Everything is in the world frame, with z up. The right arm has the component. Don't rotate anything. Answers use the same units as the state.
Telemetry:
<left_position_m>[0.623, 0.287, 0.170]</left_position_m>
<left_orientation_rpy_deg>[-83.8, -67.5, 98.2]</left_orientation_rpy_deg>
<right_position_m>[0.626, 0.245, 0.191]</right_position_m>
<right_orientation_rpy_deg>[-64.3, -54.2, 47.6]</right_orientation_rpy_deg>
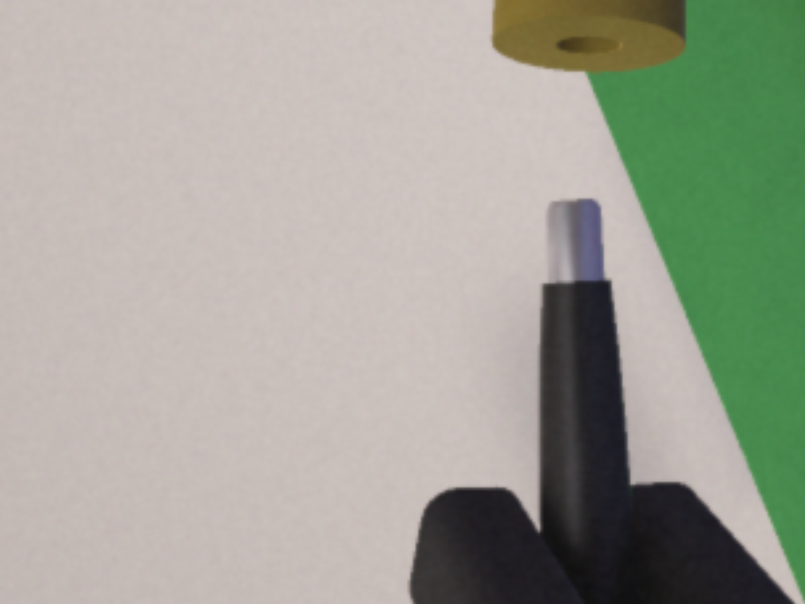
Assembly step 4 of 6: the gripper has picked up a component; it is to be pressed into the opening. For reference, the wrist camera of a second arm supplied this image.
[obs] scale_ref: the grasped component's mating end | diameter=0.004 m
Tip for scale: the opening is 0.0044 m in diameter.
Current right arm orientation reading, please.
[-64.3, -54.2, 47.6]
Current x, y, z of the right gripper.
[0.626, 0.245, 0.191]
